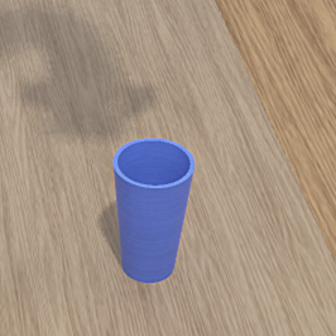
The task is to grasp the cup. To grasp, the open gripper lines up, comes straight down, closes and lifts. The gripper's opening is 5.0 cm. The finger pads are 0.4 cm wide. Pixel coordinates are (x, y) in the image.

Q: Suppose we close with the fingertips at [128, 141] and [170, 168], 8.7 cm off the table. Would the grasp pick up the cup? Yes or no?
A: No
